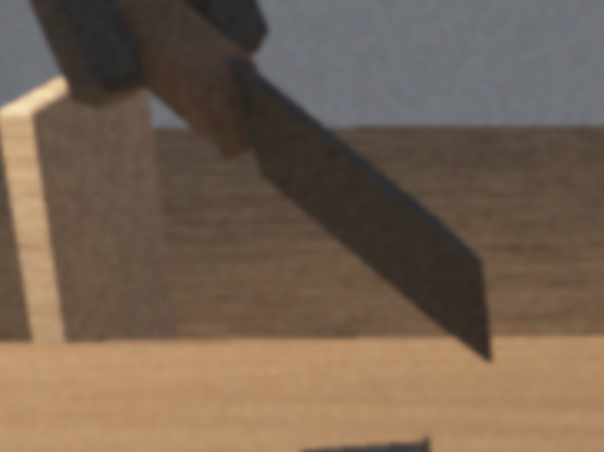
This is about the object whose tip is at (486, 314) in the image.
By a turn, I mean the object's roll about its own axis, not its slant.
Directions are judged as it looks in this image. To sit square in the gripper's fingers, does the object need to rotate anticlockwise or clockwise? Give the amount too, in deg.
12.9° clockwise
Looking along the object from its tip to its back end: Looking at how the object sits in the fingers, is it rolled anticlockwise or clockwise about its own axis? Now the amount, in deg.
12.9° anticlockwise
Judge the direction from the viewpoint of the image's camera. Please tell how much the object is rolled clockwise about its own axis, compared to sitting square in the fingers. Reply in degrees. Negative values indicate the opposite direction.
-12.9
